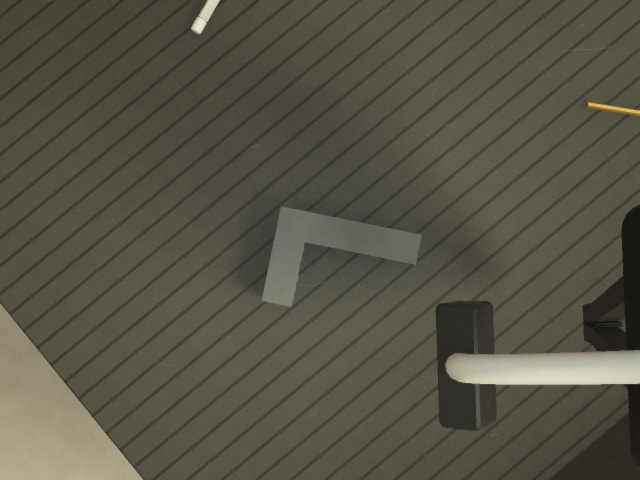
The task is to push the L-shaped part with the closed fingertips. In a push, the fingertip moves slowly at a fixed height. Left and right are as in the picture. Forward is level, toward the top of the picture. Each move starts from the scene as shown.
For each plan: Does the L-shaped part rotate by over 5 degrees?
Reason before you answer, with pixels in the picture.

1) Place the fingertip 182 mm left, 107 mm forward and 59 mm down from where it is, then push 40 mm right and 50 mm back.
Center of mass: (327, 247)
Path: (315, 168) to (369, 236)
Looking along the push, its line passes 29 mm left of the center of mass.
Pushing on the left turns it clockwise.
Answer: Yes

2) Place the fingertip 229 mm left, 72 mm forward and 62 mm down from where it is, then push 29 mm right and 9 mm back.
Center of mass: (327, 247)
Path: (252, 217) to (292, 229)
Looking along the push, its line passes 4 mm left of the center of mass.
That leaves almost no lever to turn it.
Answer: No
